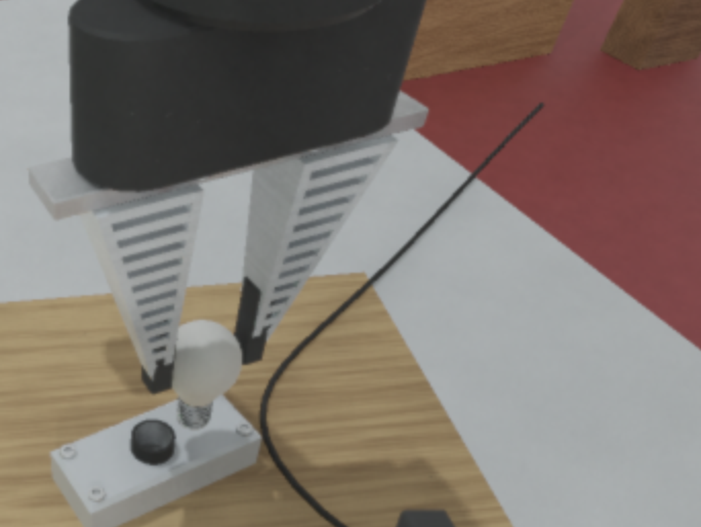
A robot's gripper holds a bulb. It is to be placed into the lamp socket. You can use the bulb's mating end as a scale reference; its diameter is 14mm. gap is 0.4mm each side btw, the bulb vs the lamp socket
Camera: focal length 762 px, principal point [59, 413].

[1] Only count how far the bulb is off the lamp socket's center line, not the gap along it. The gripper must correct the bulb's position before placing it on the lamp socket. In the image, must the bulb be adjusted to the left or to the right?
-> To the left
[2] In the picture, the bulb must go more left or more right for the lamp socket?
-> More left
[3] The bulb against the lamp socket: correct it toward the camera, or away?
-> toward the camera
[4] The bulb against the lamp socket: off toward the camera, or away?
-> away
